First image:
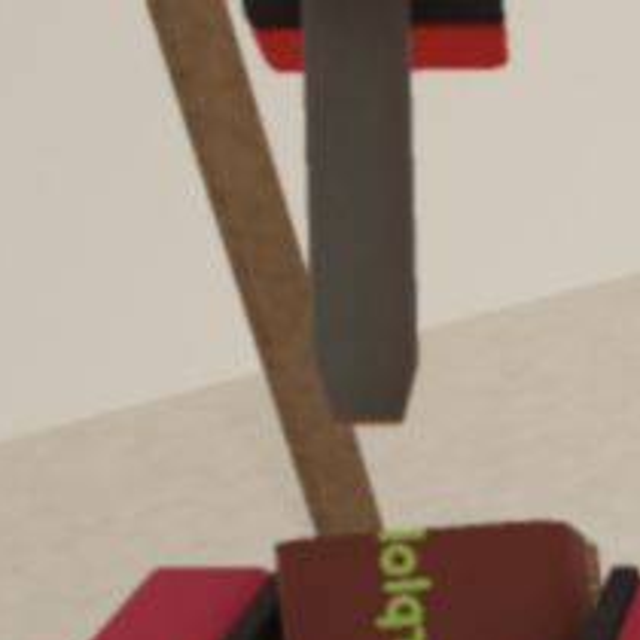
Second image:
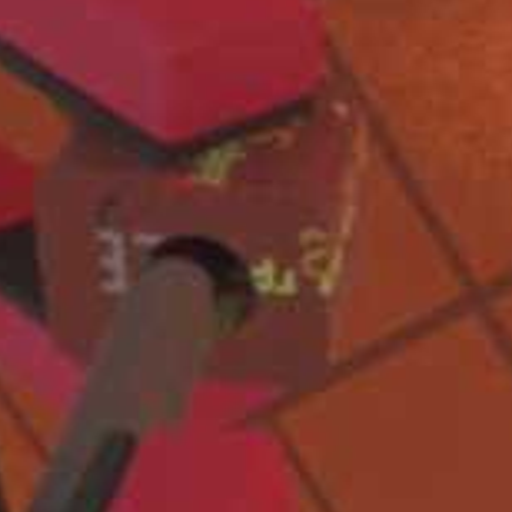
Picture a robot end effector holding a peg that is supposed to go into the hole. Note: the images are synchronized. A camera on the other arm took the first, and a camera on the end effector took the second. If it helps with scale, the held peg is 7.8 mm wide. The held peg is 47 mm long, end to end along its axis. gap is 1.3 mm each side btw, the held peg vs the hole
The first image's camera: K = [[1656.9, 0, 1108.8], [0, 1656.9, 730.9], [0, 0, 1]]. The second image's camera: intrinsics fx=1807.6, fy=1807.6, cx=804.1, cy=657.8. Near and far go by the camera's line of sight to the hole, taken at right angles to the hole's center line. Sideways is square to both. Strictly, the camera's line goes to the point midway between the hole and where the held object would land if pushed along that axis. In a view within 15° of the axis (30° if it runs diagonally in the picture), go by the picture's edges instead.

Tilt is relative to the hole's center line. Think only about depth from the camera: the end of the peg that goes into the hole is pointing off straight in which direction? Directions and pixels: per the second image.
Toward the camera
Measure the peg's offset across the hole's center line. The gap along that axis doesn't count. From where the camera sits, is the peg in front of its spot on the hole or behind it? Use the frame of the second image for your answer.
in front
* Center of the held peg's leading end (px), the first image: (367,420)
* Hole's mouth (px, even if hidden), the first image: (458,547)
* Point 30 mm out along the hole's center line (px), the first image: (413,166)
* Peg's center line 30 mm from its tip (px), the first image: (356,34)
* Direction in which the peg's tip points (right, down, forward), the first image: [0.01, 1.00, 0.04]
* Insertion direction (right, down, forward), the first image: [0.10, 0.99, 0.03]
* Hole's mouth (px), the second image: (198,287)
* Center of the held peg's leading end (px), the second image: (180,285)
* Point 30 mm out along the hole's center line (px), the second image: (122,466)
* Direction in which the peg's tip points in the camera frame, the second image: [-0.02, -0.69, 0.72]
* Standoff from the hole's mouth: 10.6 mm
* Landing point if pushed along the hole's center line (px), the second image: (205,230)
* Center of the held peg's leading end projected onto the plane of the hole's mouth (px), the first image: (382,555)
